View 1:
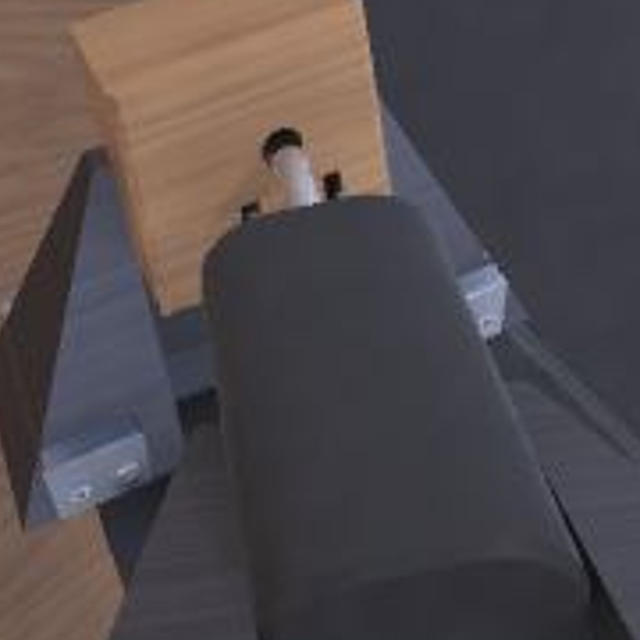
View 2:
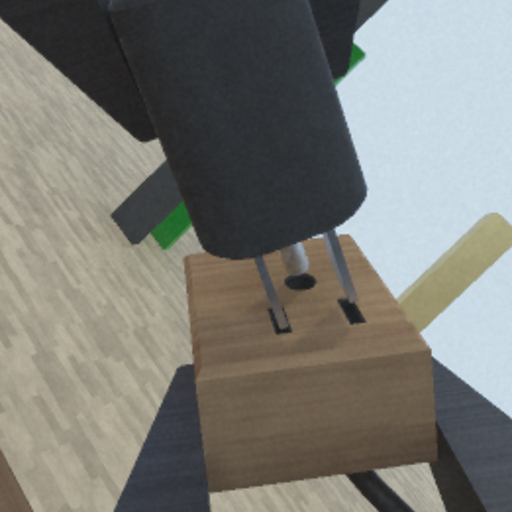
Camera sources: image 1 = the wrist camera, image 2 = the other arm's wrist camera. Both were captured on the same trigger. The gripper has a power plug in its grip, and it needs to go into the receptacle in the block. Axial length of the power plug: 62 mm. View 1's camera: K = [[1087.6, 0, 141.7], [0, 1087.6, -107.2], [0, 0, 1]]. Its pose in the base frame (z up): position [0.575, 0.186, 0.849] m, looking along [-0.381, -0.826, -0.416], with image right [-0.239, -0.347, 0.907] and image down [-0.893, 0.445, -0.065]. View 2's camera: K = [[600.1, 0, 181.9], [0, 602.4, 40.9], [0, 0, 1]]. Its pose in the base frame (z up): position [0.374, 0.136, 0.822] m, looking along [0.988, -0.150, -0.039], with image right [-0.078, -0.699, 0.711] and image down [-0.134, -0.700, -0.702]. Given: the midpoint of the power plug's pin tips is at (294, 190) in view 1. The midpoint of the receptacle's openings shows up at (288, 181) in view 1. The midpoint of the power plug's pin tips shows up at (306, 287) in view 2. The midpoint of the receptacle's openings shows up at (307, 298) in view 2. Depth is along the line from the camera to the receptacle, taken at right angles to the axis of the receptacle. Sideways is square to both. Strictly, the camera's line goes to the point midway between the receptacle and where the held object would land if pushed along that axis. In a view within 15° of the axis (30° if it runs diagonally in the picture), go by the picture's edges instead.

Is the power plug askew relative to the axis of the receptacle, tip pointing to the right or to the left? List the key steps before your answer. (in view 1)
Tip at (294, 190)
50 mm back along its center line: (394, 535)
If it were straight, that would be at (504, 475)
The difference has a component of 125.0 px to the left
At about 10.24 px/mm, that's 125.0 / 10.24 = 12.2 mm
Its tail end leans asin(12.2 / 50) = 14° that way, so its tip points to the right
=> right
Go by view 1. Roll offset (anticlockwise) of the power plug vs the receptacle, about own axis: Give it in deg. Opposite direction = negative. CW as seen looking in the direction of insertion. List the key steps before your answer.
Across its tip, its midline runs from (245, 201) to (344, 179)
Matched to the receptacle, that would run from (244, 200) to (344, 180)
So it's rolled about 1° anticlockwise
=> 1
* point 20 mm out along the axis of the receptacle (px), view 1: (353, 269)
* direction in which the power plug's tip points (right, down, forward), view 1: [-0.07, -0.43, 0.90]
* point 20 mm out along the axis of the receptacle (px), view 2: (298, 195)
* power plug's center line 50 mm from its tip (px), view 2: (217, 35)
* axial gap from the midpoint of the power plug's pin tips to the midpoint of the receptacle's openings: 2.2 mm
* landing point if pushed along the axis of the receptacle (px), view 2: (307, 298)
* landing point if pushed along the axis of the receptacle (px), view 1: (288, 181)
